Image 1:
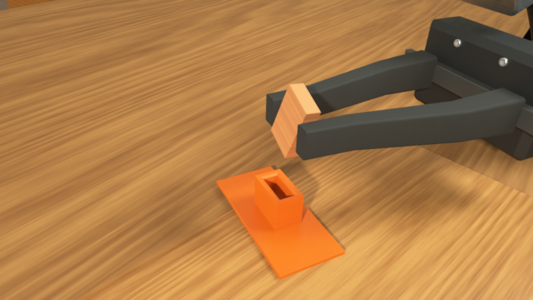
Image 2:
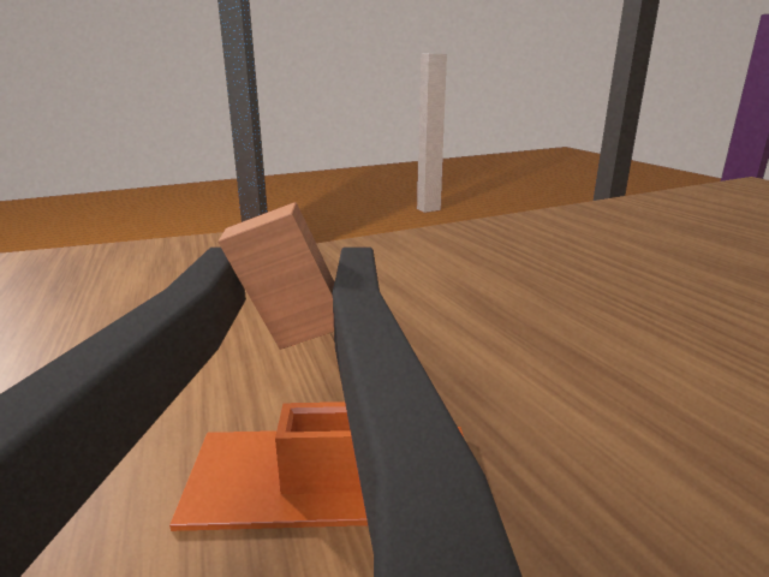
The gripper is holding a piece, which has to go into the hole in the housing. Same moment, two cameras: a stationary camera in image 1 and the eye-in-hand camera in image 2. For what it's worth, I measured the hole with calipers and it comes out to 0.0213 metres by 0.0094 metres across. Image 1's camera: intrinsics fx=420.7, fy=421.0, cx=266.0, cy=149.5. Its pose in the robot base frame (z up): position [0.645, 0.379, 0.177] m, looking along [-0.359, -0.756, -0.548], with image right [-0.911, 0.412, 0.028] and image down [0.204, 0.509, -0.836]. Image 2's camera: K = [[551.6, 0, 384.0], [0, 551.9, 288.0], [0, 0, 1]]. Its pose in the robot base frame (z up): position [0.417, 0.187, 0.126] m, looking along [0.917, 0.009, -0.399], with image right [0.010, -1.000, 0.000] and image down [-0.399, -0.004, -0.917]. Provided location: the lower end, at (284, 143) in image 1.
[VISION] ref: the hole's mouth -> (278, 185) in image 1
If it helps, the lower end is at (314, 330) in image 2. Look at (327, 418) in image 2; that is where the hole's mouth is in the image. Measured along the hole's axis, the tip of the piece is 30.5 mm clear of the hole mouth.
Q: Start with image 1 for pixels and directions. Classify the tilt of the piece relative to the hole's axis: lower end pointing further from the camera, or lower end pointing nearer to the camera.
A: further
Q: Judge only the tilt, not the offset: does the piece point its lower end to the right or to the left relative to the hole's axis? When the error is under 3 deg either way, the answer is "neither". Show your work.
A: Lower end at (284, 143)
30 mm back along its center line: (301, 105)
If it were straight, that would be at (287, 93)
The difference has a component of 14.7 px to the right
At about 2.0 px/mm, that's 14.7 / 2.0 = 7.4 mm
Its rear end leans asin(7.4 / 30) = 14° that way, so its lower end points to the left
=> left
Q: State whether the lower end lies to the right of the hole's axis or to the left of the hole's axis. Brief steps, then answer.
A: Lower end at (284, 143), hole at (278, 185)
Gap along the axis ≈ 30.5 mm
Pushed straight in, it lands at (281, 187)
Its miss has a component of 3.1 px to the right
Scale that way ≈ 1.7 px/mm
Offset = 3.1 / 1.7 = 1.8 mm
=> right
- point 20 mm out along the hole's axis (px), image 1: (280, 157)
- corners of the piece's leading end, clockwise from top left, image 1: (270, 130), (283, 128), (298, 156), (284, 158)
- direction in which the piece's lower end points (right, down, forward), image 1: [-0.25, 0.62, 0.75]
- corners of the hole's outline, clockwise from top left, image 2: (293, 410), (362, 408), (362, 427), (290, 429)
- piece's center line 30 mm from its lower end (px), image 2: (266, 238)
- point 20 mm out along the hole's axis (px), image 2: (324, 361)
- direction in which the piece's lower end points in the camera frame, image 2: [0.36, 0.82, 0.45]
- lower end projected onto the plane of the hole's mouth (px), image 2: (320, 420)
